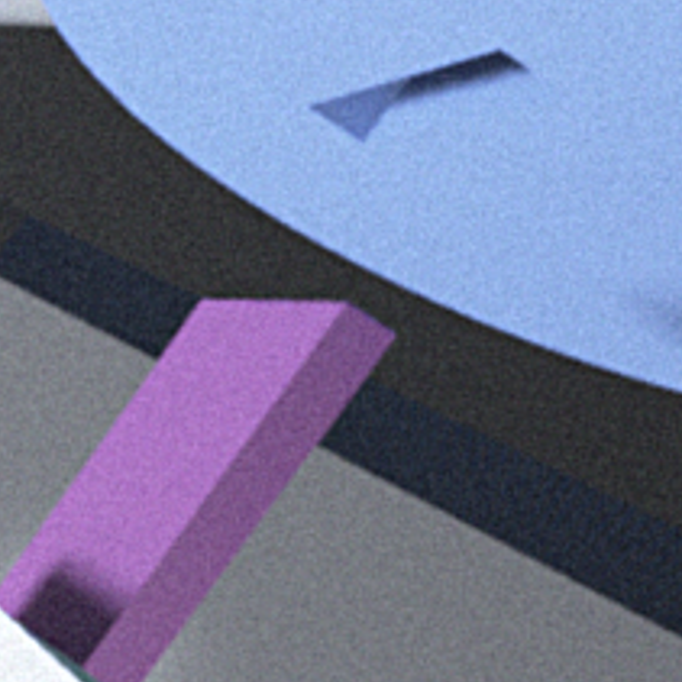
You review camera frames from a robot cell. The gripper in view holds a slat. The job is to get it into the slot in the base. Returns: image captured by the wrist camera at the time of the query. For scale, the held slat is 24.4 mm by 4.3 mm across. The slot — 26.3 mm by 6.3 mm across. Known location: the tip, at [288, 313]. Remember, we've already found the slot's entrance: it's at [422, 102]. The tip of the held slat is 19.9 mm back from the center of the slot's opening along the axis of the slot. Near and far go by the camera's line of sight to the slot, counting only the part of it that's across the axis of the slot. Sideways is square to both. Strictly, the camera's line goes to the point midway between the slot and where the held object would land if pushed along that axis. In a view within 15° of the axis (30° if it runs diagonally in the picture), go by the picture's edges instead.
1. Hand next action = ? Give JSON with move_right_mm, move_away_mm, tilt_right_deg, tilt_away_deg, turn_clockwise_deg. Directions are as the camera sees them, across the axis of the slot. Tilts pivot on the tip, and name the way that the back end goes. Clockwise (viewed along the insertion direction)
{"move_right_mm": -1.1, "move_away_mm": -0.1, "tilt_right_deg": 0, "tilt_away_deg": 0, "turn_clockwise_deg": 0}
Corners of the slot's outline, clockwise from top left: [306, 106], [500, 48], [575, 97], [363, 143]
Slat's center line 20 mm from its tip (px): [146, 511]
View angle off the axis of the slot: 67.6°
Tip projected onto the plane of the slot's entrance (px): [435, 108]
